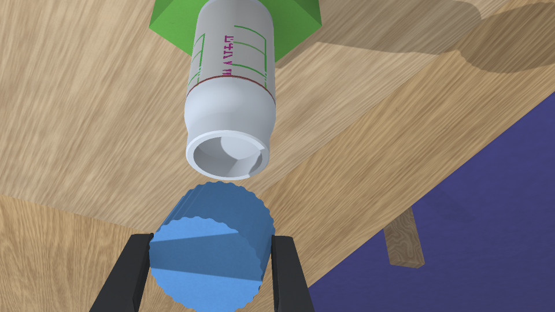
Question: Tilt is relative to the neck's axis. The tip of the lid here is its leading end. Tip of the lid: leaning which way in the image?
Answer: Right
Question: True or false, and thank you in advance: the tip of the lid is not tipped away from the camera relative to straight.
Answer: False
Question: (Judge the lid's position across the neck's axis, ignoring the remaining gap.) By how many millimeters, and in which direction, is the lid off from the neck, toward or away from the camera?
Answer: 7.1 mm away from the camera
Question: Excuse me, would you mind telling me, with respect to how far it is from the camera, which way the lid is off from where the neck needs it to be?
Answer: Too far from the camera
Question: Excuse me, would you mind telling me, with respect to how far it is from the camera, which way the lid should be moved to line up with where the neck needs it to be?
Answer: Nearer the camera
